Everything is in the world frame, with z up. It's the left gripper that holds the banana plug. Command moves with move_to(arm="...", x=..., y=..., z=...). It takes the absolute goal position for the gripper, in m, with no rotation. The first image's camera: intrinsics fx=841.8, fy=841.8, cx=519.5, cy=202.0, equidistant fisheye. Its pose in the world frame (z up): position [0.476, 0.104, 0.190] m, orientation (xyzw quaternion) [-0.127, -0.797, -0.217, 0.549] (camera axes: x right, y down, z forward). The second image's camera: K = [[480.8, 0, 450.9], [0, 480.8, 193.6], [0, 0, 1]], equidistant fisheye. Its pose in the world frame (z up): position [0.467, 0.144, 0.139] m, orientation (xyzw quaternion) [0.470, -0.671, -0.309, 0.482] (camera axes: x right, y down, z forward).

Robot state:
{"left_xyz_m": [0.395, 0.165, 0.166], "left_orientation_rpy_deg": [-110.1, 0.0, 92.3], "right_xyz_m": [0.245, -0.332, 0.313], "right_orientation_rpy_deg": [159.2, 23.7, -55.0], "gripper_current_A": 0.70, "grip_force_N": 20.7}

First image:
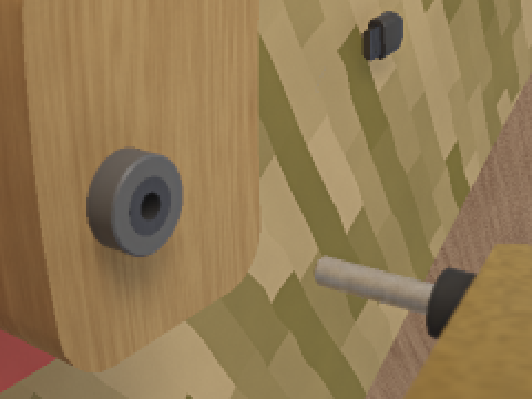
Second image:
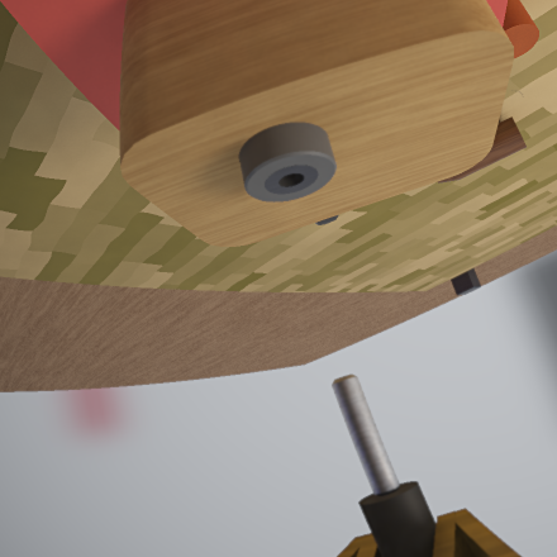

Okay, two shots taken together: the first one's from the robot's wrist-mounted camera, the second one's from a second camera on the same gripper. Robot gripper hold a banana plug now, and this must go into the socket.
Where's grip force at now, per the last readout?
20.7 N
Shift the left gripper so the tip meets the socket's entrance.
move_to(arm="left", x=0.392, y=0.165, z=0.132)
